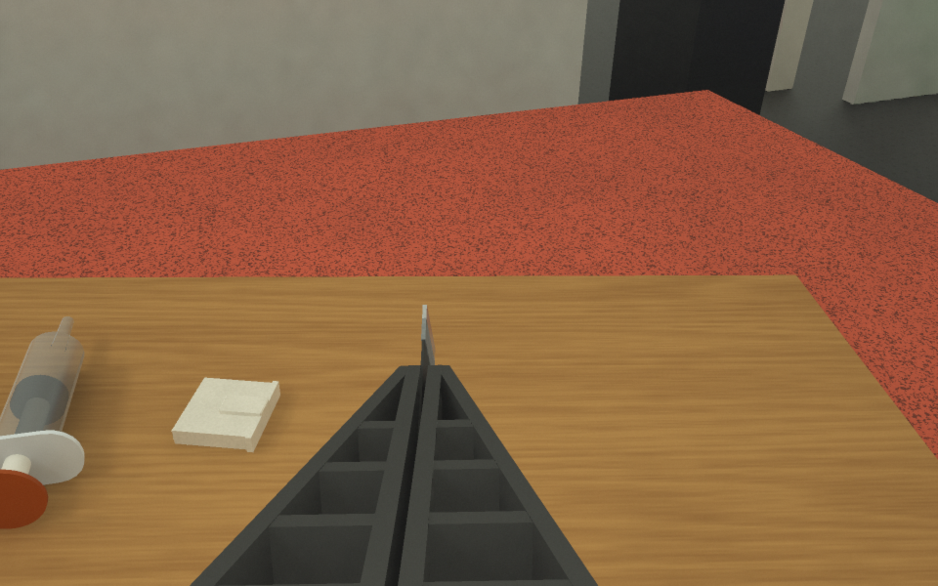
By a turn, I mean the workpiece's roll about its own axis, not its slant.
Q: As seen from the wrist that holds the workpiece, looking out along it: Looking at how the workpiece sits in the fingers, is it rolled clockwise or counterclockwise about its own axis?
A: Counterclockwise
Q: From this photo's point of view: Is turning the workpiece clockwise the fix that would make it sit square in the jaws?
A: Yes
